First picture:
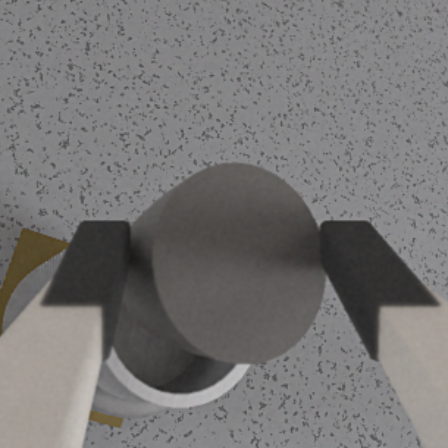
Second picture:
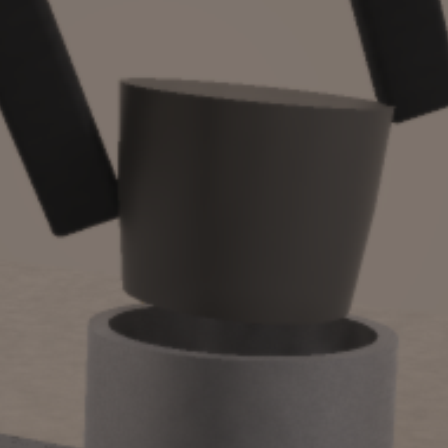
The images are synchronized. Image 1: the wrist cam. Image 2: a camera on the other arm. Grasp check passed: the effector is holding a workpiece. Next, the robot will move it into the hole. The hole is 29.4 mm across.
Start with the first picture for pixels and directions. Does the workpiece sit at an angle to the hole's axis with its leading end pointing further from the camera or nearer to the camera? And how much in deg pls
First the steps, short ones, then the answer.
Leading end at (183, 269)
20 mm back along its center line: (234, 260)
If it were straight, that would be at (227, 256)
The difference has a component of 5.6 px further from the camera
At about 5.63 px/mm, that's 5.6 / 5.63 = 1.0 mm
Its tail end leans asin(1.0 / 20) = 3° that way, so its leading end points nearer to the camera
Answer: 3 degrees nearer

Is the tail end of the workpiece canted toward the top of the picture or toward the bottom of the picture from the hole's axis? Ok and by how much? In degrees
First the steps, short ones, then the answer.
Leading end at (183, 269)
20 mm back along its center line: (234, 260)
If it were straight, that would be at (227, 256)
The difference has a component of 5.4 px toward the bottom of the picture
At about 6.42 px/mm, that's 5.4 / 6.42 = 0.8 mm
Its tail end leans asin(0.8 / 20) = 2° that way, so its leading end points toward the top of the picture
Answer: 2 degrees down

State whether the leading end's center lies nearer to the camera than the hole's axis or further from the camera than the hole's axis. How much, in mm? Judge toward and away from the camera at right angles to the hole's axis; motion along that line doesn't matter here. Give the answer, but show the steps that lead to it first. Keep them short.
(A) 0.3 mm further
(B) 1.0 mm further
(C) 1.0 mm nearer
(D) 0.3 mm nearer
The first picture: leading end at (183, 269), hole at (181, 308)
The second picture: leading end at (235, 297), hole at (242, 327)
Let g be the gap along the axis, d the offset away from the first picture's camera, and s the offset downward in the first picture
s ≈ -6.6 mm
In the first picture it looks 1.3 mm out along the axis: 0.36 g + 0.93 d + 0.06 s = 1.3
In the second picture it looks 3.4 mm out along the axis: 0.98 g + 0.05 d - 0.18 s = 3.4
Solving: g = 2.2 mm, d = 1.0 mm
Answer: B
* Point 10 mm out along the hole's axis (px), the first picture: (202, 304)
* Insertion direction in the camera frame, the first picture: [-0.36, 0.33, 0.88]
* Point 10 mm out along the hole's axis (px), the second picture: (246, 236)
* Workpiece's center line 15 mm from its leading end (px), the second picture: (248, 166)
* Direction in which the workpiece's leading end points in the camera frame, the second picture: [-0.09, 0.99, 0.10]
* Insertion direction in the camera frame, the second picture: [-0.04, 1.00, 0.07]
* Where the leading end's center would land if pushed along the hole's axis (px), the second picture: (234, 315)
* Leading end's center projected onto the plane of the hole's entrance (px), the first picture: (179, 271)

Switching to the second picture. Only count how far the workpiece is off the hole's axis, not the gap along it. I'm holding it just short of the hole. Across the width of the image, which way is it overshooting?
To the left.
